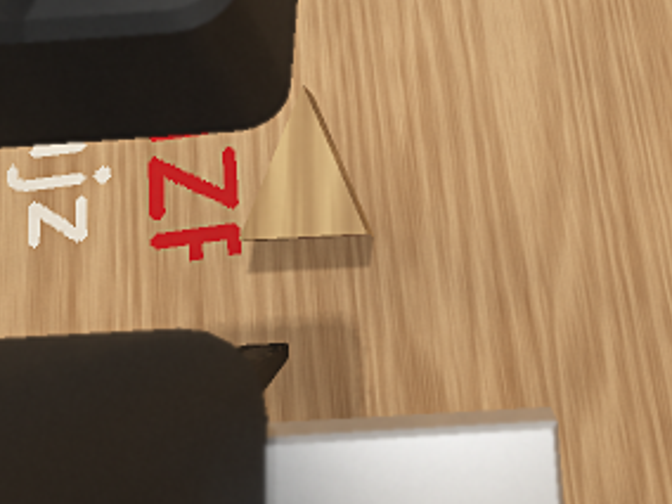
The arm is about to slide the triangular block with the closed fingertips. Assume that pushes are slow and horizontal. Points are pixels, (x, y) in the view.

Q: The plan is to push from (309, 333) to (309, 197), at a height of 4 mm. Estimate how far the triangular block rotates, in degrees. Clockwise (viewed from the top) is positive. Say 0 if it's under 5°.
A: 0
